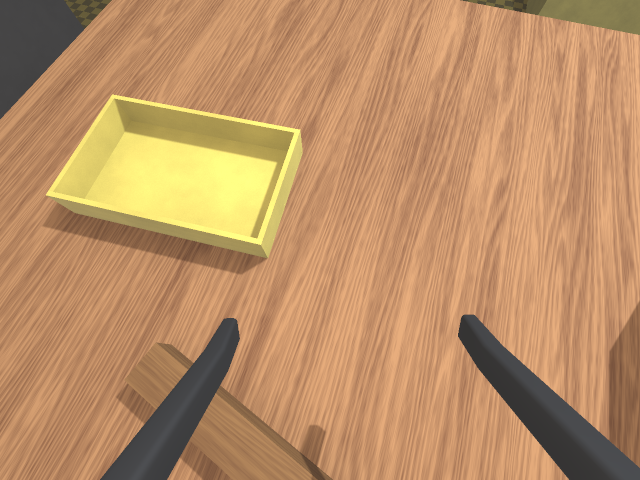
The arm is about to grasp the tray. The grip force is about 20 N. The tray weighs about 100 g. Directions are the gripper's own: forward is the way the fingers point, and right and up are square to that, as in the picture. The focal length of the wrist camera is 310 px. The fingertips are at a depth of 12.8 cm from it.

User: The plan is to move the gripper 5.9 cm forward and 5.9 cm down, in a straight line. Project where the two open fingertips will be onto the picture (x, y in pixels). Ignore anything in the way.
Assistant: (271, 343) and (408, 341)

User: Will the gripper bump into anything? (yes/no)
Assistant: no
